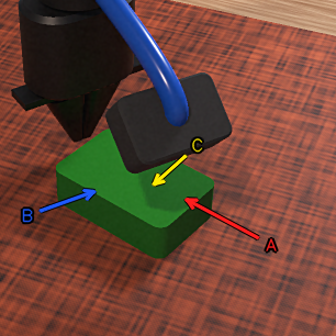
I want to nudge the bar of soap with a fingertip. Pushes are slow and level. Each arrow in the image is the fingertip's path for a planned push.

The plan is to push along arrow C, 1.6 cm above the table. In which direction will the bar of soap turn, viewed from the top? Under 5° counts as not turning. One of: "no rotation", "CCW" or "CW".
CW
